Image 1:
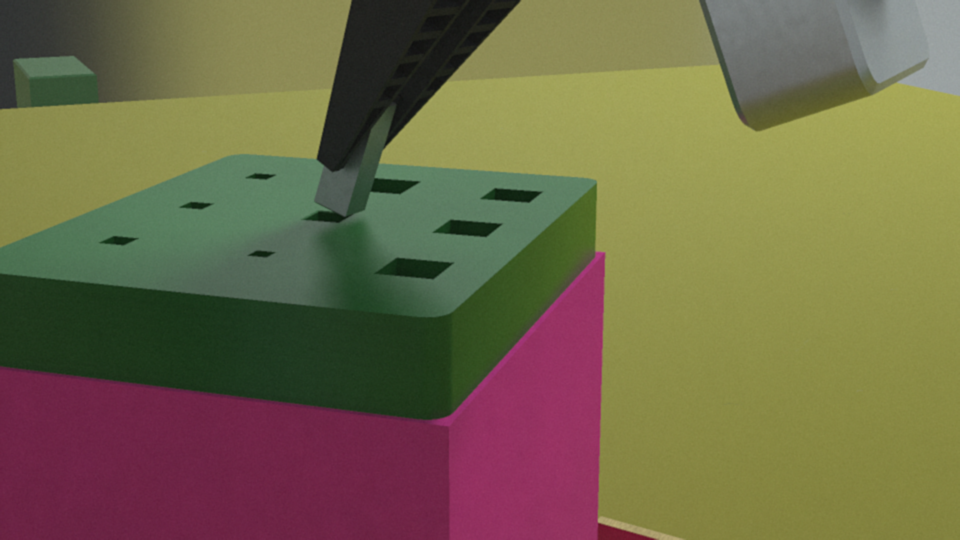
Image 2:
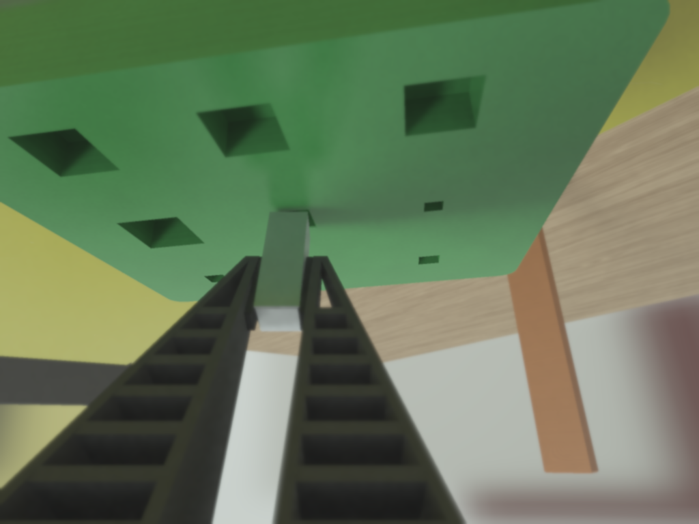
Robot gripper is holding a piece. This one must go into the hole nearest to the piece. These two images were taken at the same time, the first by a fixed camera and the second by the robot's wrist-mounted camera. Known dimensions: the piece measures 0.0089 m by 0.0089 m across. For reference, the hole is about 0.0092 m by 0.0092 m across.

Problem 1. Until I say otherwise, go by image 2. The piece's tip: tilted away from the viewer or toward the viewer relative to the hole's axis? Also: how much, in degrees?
away, 18°
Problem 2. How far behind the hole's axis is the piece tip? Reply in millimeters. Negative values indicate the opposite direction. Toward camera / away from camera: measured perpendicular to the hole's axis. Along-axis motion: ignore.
-3
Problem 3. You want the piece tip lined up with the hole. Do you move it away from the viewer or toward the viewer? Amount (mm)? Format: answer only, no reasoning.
away, 3 mm
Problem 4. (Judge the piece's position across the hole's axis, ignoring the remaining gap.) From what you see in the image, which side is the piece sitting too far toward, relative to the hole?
The left
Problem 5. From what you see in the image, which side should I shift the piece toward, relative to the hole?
The right
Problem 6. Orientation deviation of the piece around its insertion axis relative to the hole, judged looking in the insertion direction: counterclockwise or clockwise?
clockwise
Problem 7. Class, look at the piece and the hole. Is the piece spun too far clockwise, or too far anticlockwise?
clockwise
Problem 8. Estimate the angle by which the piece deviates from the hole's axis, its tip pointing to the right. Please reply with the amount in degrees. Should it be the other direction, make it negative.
4
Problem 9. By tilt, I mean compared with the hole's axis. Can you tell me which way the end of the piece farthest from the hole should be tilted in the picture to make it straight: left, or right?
Right
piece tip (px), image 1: (339, 206)
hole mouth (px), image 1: (327, 216)
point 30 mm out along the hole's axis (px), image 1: (324, 89)
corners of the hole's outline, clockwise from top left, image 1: (301, 219), (318, 210), (353, 213), (338, 222)
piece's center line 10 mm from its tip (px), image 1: (350, 168)
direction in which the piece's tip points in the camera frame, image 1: [-0.30, 0.88, 0.36]
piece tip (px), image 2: (290, 224)
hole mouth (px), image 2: (293, 220)
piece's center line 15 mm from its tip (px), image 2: (284, 272)
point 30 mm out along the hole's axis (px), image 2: (293, 339)
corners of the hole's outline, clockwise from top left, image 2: (270, 213), (307, 210), (315, 226), (281, 230)
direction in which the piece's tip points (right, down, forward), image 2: [0.00, -0.76, 0.65]
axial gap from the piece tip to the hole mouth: 3 mm
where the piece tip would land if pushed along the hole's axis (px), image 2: (290, 215)
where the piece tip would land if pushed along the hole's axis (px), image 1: (339, 217)
